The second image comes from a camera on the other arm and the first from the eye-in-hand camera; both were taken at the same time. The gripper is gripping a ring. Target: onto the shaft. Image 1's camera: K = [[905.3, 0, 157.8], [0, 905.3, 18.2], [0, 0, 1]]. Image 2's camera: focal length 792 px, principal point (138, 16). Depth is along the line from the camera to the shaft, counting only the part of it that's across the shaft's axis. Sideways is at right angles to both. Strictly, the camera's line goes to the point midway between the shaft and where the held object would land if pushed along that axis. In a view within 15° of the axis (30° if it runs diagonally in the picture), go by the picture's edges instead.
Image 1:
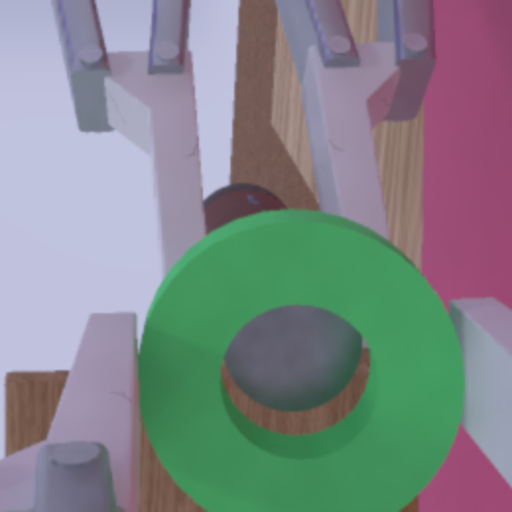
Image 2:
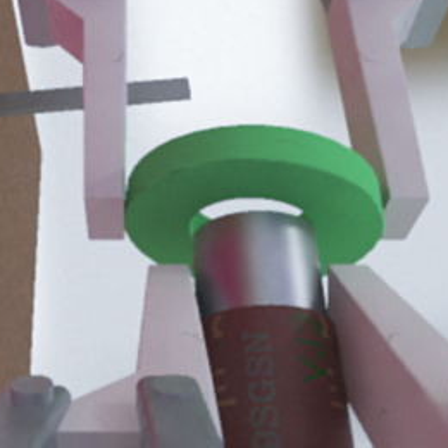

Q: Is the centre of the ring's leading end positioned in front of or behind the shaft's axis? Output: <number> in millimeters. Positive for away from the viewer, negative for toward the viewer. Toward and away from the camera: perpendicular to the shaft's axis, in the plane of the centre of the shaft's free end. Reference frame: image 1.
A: 2.1

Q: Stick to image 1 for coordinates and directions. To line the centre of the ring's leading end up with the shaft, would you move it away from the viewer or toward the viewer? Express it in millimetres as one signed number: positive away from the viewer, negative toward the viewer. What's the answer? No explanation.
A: -2.1

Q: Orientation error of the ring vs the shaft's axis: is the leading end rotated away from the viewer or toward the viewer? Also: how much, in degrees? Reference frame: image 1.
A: toward, 1°

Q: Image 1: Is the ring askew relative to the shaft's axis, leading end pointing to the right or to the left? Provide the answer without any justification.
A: right

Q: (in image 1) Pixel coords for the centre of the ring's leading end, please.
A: (294, 361)

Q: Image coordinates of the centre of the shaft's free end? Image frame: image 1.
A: (292, 340)

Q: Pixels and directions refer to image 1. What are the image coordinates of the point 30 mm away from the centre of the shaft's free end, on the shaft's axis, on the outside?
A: (332, 425)

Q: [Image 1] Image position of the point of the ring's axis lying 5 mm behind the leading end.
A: (297, 376)

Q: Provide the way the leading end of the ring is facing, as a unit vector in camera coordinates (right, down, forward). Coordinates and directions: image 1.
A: [0.05, -0.04, 1.00]

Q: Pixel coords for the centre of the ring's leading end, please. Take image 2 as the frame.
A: (251, 230)

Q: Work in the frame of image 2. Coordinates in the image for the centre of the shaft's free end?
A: (253, 237)

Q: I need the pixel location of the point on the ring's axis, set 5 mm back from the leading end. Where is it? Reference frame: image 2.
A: (250, 206)

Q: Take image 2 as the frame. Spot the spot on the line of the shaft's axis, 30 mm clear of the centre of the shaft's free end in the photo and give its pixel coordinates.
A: (239, 98)

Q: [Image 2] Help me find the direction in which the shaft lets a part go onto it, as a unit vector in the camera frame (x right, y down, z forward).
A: [0.00, 0.77, -0.64]

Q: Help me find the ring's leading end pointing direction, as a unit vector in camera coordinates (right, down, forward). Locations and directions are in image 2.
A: [-0.07, 0.73, -0.68]

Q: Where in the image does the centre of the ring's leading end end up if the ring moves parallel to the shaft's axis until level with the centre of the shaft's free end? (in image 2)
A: (252, 243)

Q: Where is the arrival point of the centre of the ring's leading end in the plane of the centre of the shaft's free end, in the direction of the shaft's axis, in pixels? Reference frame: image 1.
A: (291, 355)

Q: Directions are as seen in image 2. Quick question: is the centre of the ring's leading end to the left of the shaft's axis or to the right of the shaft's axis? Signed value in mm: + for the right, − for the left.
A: -0.2

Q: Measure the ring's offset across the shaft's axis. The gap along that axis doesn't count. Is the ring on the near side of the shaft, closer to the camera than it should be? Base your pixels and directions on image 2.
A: No
